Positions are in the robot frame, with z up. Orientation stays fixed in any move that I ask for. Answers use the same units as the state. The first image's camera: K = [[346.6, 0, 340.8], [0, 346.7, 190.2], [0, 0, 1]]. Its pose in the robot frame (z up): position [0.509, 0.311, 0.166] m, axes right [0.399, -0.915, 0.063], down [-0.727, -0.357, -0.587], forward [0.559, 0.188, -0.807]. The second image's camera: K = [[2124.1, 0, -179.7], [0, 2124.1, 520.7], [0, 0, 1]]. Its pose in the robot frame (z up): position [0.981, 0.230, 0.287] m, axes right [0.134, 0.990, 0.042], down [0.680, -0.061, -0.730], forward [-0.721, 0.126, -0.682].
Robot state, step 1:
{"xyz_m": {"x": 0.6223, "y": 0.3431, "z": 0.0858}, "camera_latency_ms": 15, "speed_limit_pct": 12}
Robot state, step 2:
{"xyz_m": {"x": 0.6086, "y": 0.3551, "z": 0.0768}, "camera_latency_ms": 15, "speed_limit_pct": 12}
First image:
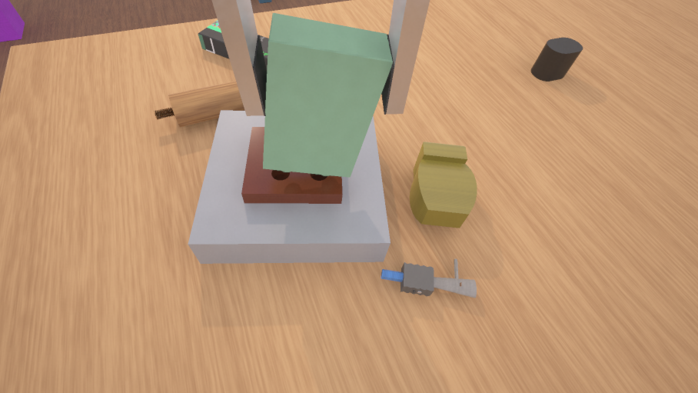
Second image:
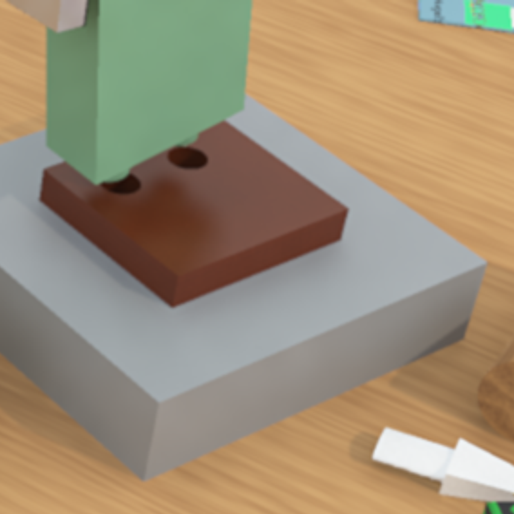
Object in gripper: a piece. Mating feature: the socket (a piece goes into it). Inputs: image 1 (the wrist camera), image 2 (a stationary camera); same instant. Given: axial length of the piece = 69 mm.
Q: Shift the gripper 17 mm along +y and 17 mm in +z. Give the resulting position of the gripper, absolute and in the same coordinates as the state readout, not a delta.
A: {"x": 0.6086, "y": 0.3721, "z": 0.0938}
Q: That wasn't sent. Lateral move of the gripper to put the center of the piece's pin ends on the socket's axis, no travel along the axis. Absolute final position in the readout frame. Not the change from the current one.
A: {"x": 0.6079, "y": 0.3582, "z": 0.0768}
